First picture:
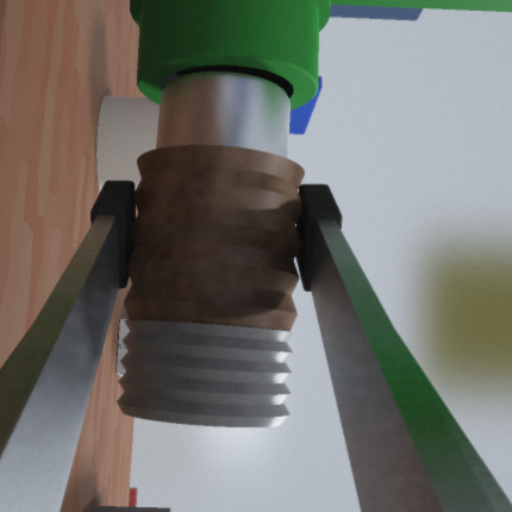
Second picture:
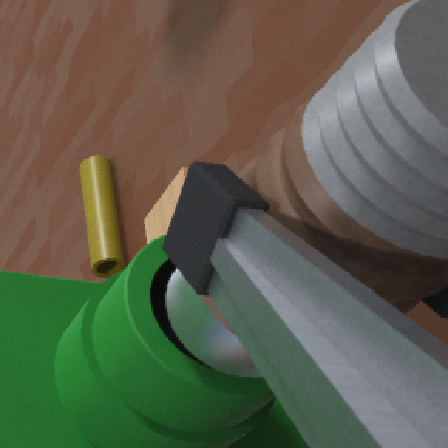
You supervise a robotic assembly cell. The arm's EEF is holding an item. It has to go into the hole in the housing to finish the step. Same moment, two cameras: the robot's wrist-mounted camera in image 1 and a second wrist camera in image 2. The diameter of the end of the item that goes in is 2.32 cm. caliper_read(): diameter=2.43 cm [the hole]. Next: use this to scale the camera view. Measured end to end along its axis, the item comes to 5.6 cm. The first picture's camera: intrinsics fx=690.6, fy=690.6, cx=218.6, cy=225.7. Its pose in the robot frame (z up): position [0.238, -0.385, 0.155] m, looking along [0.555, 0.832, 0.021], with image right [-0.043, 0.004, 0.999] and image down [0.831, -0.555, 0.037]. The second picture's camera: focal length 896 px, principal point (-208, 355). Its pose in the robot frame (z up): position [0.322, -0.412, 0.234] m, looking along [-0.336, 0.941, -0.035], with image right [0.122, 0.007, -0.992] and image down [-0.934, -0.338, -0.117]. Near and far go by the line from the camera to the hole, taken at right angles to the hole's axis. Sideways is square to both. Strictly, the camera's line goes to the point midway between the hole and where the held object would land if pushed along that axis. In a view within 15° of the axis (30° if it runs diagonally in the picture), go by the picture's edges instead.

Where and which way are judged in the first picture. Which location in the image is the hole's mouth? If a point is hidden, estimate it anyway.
(227, 90)

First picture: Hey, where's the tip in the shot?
(225, 96)

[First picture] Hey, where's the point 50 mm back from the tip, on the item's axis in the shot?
(205, 382)

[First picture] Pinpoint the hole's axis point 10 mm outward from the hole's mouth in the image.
(225, 143)

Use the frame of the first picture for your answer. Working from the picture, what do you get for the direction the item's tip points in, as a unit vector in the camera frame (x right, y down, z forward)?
[0.07, -0.98, 0.18]

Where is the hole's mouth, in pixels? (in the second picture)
(220, 309)

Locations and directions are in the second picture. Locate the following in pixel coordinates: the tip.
(230, 316)

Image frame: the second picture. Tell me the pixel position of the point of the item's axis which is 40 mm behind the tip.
(406, 166)

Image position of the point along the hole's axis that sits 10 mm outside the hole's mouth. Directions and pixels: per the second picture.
(252, 277)

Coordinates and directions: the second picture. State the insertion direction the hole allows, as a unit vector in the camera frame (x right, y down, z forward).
[-0.09, 0.46, 0.89]

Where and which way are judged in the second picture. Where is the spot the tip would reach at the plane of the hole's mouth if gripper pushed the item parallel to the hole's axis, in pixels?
(223, 322)

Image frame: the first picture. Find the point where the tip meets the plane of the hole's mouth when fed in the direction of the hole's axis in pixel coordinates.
(226, 85)

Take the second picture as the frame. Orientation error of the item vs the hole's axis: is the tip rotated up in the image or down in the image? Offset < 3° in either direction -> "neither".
neither

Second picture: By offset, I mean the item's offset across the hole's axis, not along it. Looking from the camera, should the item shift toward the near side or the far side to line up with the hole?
Far side

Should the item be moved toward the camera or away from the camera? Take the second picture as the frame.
away from the camera

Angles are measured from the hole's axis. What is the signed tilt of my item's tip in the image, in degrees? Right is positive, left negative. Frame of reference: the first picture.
2°

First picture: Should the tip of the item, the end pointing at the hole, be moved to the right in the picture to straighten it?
No
